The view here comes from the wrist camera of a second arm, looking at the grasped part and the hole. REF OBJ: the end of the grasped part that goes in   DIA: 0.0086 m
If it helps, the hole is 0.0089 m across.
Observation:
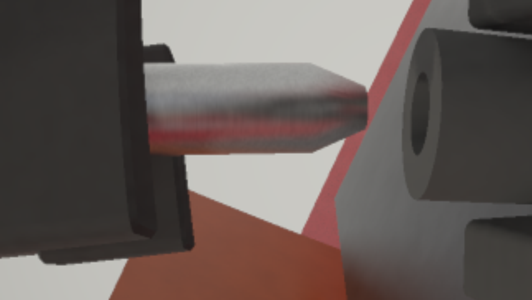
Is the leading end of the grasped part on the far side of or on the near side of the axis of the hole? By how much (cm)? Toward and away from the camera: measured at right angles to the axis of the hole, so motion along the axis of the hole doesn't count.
Near side, 0.51 cm
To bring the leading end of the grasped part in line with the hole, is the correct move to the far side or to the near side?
Far side
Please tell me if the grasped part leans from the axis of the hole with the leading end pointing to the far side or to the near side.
Far side
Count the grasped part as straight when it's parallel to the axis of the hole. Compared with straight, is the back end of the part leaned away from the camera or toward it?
Toward the camera
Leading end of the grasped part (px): (363, 107)
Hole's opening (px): (419, 113)
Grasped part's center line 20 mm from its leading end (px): (155, 109)
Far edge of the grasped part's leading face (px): (359, 107)
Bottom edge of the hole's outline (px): (416, 155)
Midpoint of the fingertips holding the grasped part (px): (162, 121)
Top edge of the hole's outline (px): (422, 71)
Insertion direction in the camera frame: [0.97, 0.07, 0.21]
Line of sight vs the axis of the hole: 77.5°
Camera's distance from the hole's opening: 7.0 cm
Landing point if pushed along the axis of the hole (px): (430, 112)
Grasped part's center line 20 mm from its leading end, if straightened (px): (157, 93)
